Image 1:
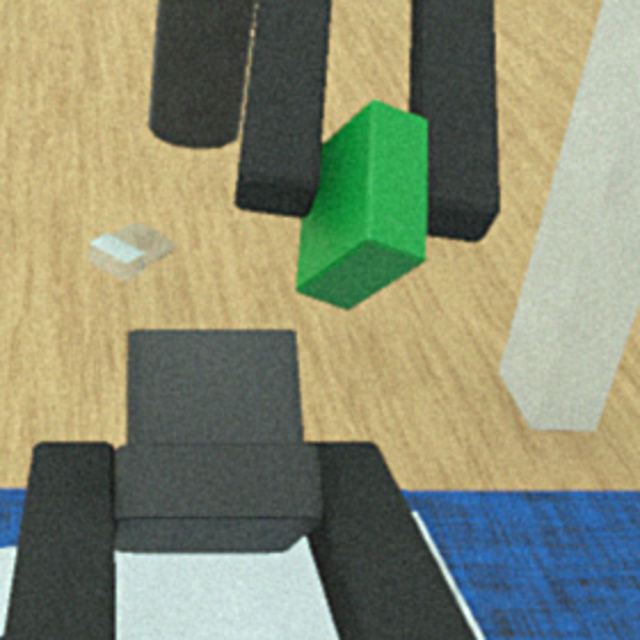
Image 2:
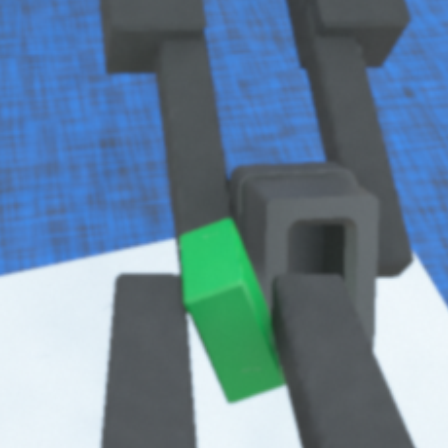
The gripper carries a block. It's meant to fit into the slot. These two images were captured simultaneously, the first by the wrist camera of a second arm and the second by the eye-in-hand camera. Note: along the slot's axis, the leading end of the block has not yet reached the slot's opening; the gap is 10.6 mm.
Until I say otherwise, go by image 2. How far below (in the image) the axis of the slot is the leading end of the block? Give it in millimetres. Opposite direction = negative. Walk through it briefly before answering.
Leading end at [224, 272], slot at [321, 277]
Gap along the axis ≈ 10.6 mm
Pushed straight in, it lands at [211, 254]
Its miss has a component of 28.3 px toward the top of the picture
Scale that way ≈ 5.1 px/mm
Offset = 28.3 / 5.1 = 5.5 mm
So: -5.5

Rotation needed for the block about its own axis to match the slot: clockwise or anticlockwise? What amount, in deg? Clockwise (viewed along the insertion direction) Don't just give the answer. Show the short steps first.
Across its leading end, its midline runs from [201, 281] to [247, 264]
Matched to the slot, that would run from [199, 272] to [248, 273]
So it's rolled about 22° anticlockwise
So: clockwise, 22°

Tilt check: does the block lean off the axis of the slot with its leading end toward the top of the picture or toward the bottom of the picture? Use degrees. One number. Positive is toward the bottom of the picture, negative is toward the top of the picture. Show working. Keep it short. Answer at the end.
Leading end at [224, 272]
20 mm back along its center line: [233, 330]
If it were straight, that would be at [253, 314]
The difference has a component of 15.2 px toward the bottom of the picture
At about 6.16 px/mm, that's 15.2 / 6.16 = 2.5 mm
Its tail end leans asin(2.5 / 20) = 7° that way, so its leading end points toward the top of the picture
So: -7

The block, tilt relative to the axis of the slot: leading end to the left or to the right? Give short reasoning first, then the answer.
Leading end at [224, 272]
20 mm back along its center line: [233, 330]
If it were straight, that would be at [253, 314]
The difference has a component of 19.3 px to the left
At about 6.26 px/mm, that's 19.3 / 6.26 = 3.1 mm
Its tail end leans asin(3.1 / 20) = 9° that way, so its leading end points to the right
So: right

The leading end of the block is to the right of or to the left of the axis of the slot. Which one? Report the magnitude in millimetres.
left, 21.7 mm

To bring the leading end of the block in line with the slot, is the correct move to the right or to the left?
right

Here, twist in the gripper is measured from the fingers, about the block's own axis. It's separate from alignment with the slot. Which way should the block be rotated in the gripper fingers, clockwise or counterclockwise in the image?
Clockwise

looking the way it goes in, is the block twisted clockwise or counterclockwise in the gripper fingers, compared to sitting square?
counterclockwise
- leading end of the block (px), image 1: [357, 279]
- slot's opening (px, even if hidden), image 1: [203, 363]
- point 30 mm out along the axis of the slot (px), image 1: [197, 173]
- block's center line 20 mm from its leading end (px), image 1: [363, 162]
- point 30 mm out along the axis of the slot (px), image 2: [384, 339]
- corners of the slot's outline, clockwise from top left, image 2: [296, 228], [349, 225], [346, 325], [294, 329]
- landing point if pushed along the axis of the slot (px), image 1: [364, 351]

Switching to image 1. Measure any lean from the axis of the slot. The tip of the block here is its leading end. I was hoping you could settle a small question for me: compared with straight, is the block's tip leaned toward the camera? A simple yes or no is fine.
Yes

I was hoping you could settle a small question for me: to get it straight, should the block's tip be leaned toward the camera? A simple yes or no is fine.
No
